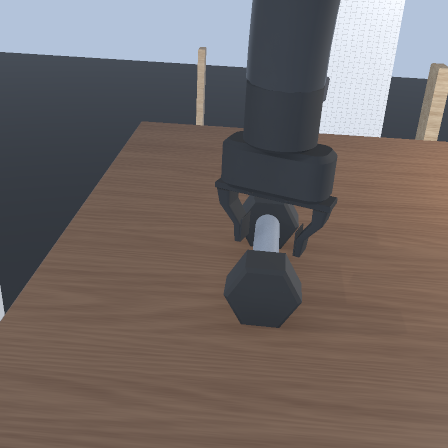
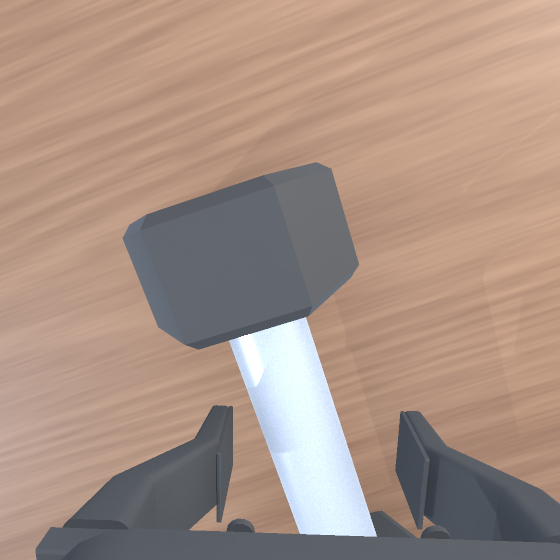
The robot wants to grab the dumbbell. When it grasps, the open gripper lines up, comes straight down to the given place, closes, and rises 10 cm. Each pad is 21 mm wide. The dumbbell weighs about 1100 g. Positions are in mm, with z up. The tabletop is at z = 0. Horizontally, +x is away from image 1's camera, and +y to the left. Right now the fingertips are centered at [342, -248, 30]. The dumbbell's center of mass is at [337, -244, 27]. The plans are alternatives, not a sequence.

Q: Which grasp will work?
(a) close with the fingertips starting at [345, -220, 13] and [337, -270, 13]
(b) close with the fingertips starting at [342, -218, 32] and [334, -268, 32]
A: (a)
